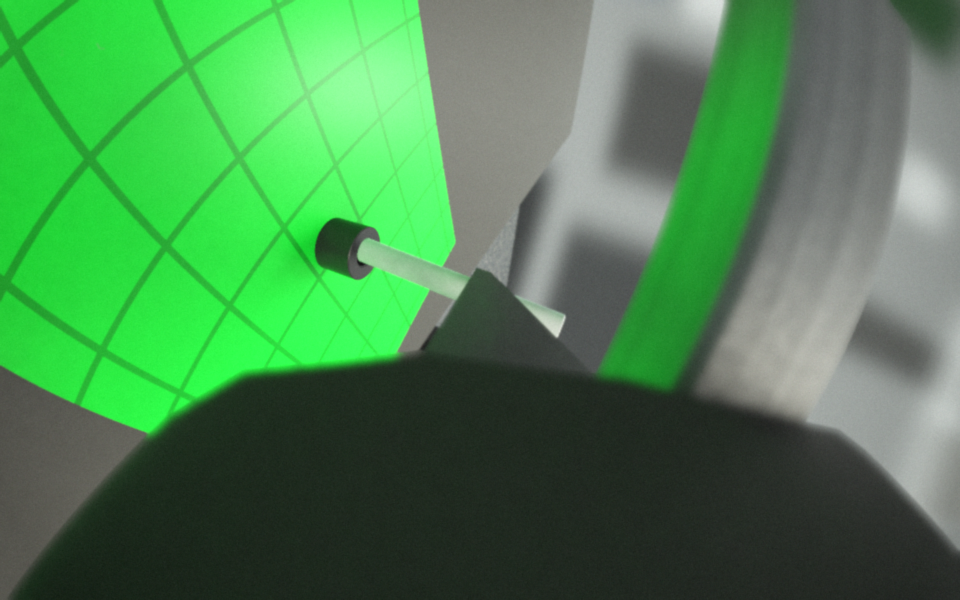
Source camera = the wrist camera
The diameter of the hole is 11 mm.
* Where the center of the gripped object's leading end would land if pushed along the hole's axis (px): (357, 247)
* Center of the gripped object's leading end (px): (364, 249)
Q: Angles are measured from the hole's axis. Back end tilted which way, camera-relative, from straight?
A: Away from the camera.
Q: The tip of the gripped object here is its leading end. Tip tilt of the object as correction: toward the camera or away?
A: As correction, the tip should be tilted 4° away from the camera.
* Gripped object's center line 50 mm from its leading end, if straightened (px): (480, 287)
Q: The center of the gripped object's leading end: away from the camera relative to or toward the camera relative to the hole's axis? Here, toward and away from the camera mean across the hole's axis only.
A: Toward
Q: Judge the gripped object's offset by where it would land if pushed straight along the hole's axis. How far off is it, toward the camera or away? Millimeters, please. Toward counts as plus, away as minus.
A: +7.7 mm
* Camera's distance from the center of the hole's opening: 16.0 cm
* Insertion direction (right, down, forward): [-0.92, -0.31, 0.22]
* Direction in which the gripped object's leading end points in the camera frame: [-0.92, -0.37, 0.16]
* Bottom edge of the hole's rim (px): (361, 266)
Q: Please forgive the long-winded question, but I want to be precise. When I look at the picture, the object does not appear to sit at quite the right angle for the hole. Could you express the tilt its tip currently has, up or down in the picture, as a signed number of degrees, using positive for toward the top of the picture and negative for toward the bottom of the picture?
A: +3°
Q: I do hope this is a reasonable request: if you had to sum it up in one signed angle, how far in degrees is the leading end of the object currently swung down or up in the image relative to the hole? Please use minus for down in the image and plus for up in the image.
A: +3°
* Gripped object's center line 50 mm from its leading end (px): (479, 295)
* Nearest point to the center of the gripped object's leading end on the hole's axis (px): (372, 256)
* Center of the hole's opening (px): (365, 254)
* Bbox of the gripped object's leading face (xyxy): [357, 238, 371, 261]
